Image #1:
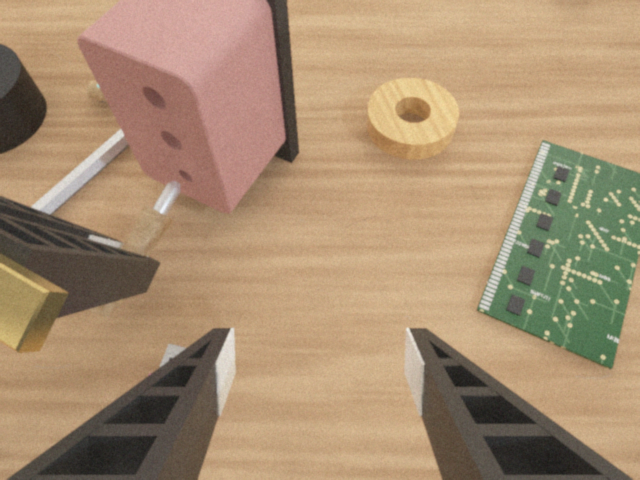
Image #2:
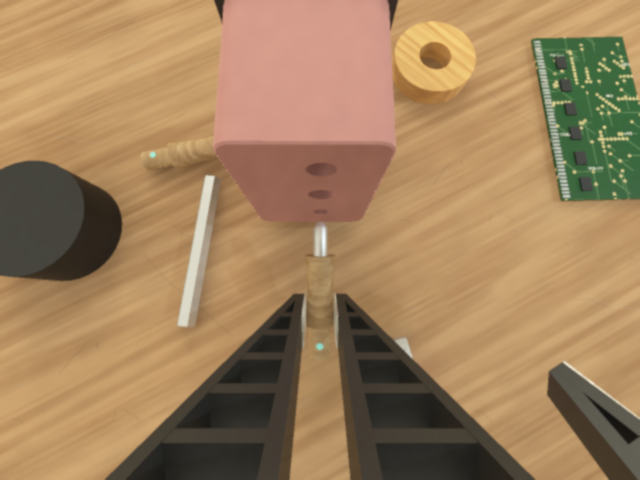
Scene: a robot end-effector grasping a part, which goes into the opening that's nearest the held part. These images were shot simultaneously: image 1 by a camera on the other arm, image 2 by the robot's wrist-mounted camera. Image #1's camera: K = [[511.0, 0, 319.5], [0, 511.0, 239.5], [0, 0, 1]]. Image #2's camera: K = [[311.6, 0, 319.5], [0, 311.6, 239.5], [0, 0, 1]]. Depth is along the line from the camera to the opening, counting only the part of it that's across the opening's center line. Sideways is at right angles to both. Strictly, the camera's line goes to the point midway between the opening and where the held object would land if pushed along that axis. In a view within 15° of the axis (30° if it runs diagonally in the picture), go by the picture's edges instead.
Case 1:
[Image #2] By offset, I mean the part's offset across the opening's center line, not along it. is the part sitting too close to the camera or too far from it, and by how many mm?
too close to the camera, 1 mm

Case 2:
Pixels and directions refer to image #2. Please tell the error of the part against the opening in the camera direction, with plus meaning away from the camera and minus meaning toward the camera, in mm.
-1 mm

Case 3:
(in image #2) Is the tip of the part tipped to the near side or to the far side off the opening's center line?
near side

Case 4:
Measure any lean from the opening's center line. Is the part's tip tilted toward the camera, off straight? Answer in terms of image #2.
Yes.
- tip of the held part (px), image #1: (177, 182)
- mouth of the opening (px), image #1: (185, 175)
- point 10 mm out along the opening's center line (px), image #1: (170, 194)
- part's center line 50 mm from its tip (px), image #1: (108, 298)
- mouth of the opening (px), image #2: (321, 211)
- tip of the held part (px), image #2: (320, 222)
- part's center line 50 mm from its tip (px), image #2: (319, 342)
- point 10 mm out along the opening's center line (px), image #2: (321, 235)
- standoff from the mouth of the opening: 5 mm
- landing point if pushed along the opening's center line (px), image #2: (320, 210)
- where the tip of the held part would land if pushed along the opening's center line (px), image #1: (184, 173)

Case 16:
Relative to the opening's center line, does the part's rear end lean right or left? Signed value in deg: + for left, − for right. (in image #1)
-9.1

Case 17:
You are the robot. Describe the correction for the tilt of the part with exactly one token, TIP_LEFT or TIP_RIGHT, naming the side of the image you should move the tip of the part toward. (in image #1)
TIP_RIGHT
